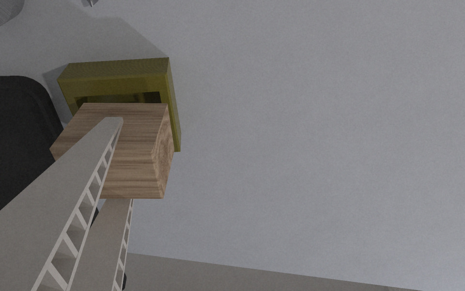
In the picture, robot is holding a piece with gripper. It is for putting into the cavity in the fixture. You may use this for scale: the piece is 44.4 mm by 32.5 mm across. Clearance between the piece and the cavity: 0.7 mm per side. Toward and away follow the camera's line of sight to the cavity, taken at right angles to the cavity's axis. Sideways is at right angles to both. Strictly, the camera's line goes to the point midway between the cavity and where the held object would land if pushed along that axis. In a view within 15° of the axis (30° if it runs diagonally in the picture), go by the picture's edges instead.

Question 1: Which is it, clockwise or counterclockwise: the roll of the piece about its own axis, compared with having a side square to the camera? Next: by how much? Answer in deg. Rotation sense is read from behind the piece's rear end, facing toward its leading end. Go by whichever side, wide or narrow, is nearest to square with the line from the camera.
counterclockwise, 30°

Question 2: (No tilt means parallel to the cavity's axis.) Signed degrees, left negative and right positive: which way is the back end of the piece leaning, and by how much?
-5°

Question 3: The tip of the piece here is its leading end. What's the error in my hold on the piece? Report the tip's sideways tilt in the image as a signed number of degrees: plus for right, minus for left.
5°

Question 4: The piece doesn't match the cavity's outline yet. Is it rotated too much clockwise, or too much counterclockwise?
It's rotated too much clockwise.

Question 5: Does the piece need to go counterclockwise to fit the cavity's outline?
Yes

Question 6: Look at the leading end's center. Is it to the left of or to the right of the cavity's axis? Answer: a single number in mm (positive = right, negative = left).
5

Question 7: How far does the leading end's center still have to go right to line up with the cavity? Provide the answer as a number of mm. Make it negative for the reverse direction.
-5

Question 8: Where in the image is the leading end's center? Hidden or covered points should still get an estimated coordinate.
(132, 126)

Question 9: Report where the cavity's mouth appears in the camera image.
(124, 119)

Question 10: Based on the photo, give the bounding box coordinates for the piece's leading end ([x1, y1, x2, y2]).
[86, 103, 172, 147]

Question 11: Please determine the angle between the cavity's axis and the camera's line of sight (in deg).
36°

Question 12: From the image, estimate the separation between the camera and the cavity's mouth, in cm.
18.1 cm

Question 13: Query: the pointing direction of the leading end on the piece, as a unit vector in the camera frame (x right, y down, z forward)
[-0.01, -0.64, 0.77]

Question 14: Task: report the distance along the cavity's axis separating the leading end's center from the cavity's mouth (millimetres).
7 mm

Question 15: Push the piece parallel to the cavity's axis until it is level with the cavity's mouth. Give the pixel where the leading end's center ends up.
(134, 120)

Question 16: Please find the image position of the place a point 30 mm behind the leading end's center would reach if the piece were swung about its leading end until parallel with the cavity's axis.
(123, 162)

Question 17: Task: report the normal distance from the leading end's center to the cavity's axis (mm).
5 mm
